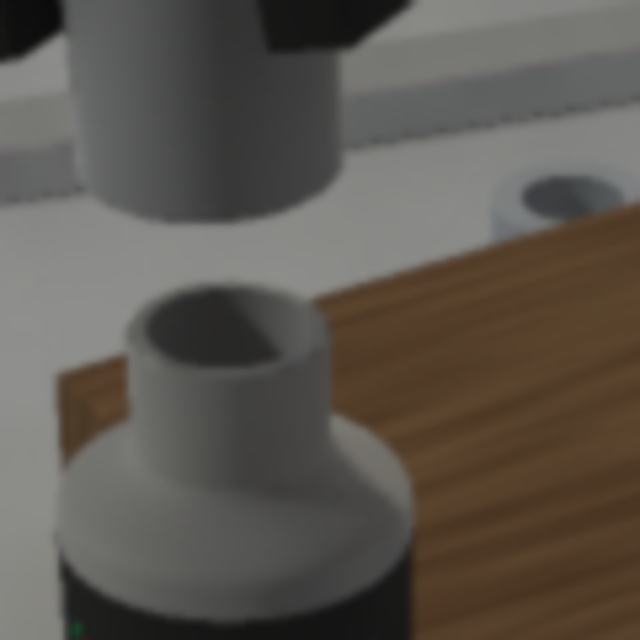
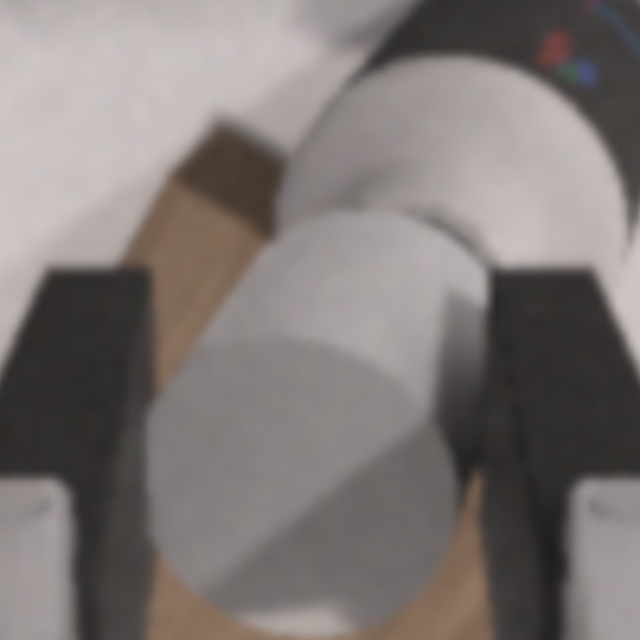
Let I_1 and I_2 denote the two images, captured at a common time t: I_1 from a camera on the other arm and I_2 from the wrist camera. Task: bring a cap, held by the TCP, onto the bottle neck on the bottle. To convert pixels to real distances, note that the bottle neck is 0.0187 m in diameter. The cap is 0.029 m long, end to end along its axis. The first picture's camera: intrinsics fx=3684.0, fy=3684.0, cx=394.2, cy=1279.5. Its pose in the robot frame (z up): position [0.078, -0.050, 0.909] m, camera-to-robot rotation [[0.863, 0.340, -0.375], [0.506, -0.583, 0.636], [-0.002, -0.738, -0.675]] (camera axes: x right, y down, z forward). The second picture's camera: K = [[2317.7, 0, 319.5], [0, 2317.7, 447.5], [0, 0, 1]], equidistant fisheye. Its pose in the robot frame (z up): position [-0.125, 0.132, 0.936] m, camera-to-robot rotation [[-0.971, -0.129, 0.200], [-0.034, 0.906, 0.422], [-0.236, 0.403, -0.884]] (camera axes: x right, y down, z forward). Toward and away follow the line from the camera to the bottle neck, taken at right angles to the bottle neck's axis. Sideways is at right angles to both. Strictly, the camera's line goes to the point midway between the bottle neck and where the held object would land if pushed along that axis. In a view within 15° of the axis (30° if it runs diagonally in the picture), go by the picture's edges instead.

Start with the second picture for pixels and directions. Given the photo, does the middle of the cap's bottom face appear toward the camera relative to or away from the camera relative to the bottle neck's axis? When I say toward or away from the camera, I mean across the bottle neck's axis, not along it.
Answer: toward
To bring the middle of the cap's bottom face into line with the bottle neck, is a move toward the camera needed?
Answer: no
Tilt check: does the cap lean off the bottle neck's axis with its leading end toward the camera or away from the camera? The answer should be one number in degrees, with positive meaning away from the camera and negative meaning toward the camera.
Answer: 1
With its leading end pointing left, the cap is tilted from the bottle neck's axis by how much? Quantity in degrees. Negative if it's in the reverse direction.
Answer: 1
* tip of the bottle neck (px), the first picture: (227, 327)
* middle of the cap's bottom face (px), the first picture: (210, 165)
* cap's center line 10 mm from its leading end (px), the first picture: (204, 55)
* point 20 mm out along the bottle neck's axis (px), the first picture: (220, 119)
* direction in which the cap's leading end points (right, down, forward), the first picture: [0.02, 0.74, 0.67]
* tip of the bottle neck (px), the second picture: (411, 296)
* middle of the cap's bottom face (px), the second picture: (372, 344)
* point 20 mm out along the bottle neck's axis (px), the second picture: (362, 381)
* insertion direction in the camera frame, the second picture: [0.24, -0.40, 0.88]
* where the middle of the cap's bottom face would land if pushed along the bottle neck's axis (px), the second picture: (412, 277)
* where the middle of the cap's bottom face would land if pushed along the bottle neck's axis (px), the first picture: (217, 336)
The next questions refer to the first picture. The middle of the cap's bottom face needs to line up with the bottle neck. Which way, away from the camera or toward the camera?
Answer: away
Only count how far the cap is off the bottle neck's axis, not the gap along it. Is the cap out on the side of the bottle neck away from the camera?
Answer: No
